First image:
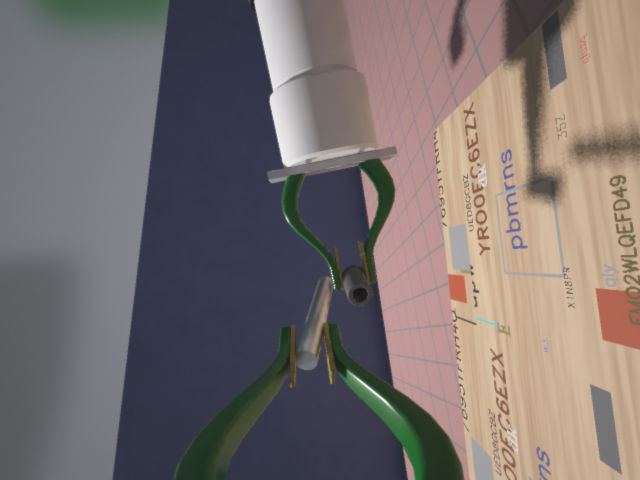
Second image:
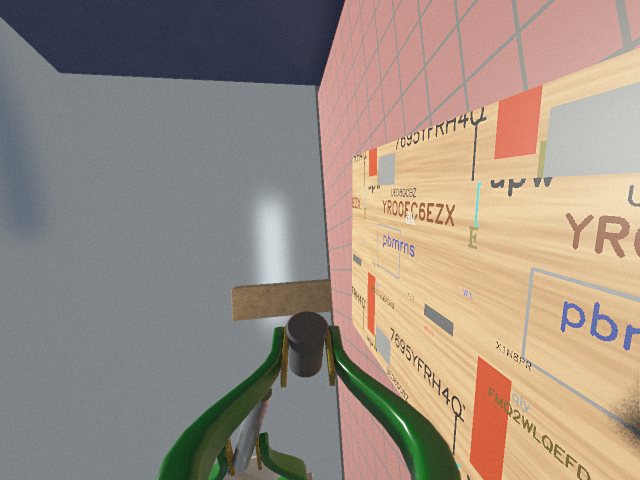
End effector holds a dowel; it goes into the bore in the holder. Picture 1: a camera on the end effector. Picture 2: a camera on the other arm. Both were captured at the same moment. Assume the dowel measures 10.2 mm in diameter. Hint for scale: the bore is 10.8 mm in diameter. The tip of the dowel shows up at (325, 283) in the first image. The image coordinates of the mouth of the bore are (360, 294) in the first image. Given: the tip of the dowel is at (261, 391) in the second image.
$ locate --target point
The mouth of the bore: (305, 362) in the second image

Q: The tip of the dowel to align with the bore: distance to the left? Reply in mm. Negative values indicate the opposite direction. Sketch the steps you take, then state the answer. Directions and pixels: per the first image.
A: Leading end at (325, 283), bore at (360, 294)
Gap along the axis ≈ 1.2 mm
Pushed straight in, it lands at (325, 282)
Its miss has a component of 29.3 px to the left
Scale that way ≈ 1.51 px/mm
Offset = 29.3 / 1.51 = 19.4 mm
=> -19.4
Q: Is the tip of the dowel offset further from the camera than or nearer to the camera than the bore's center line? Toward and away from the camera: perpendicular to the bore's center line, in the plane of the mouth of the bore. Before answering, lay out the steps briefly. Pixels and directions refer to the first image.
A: The first image: leading end at (325, 283), bore at (360, 294)
The second image: leading end at (261, 391), bore at (305, 362)
Let g be the gap along the axis, d the offset away from the first image's camera, and s the offset to the right in the first image
s ≈ -19.4 mm
In the first image it looks -14.7 mm out along the axis: 0.53 g + 0.84 d + 0.08 s = -14.7
In the second image it looks 13.4 mm out along the axis: 0.57 g - 0.82 d + 0.04 s = 13.4
Solving: g = 1.2 mm, d = -16.4 mm
=> nearer
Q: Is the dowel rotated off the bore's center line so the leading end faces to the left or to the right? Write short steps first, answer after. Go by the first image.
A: Leading end at (325, 283)
50 mm back along its center line: (313, 331)
If it were straight, that would be at (335, 331)
The difference has a component of 21.1 px to the left
At about 2.05 px/mm, that's 21.1 / 2.05 = 10.3 mm
Its back end leans asin(10.3 / 50) = 12° that way, so its leading end points to the right
=> right
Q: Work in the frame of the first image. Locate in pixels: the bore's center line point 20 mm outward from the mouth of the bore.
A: (367, 311)
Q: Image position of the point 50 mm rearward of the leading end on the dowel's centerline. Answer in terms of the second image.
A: (245, 444)
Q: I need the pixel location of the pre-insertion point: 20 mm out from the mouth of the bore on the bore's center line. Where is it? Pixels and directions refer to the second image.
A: (304, 384)
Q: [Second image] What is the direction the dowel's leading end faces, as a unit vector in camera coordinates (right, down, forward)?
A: [0.27, -0.84, -0.47]
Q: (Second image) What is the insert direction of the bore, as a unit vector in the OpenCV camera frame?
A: [0.06, -0.84, -0.53]
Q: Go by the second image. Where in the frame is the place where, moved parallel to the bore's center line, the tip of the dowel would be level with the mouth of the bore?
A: (261, 389)
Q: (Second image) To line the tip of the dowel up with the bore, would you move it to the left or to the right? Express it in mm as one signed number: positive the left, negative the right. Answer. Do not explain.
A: -21.8
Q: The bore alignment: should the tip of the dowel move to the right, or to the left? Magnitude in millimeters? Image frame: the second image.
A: right, 21.8 mm
